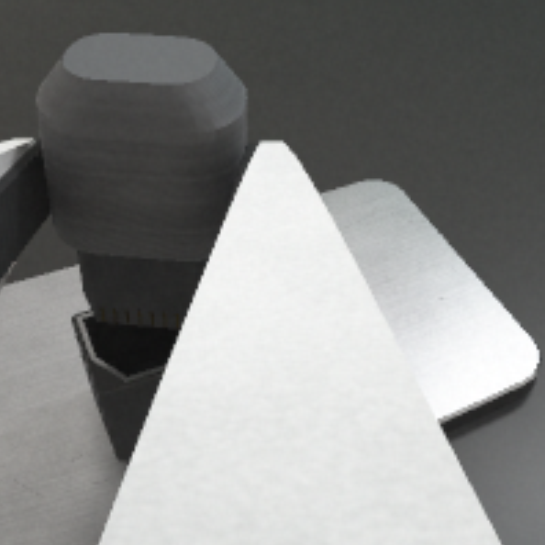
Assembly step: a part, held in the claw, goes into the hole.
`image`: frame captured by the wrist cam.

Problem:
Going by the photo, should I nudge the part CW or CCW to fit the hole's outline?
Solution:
Nudge it 26.3° CCW.

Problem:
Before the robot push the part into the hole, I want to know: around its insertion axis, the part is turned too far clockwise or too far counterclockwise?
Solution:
Too far clockwise

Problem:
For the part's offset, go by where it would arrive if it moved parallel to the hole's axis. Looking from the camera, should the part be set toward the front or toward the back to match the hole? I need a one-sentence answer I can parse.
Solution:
It should be set toward the front.

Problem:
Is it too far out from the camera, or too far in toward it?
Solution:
Too far out from the camera, 3 mm.

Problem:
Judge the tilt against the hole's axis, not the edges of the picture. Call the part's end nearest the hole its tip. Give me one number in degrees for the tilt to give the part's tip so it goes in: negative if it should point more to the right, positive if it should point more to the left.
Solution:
-3.8°
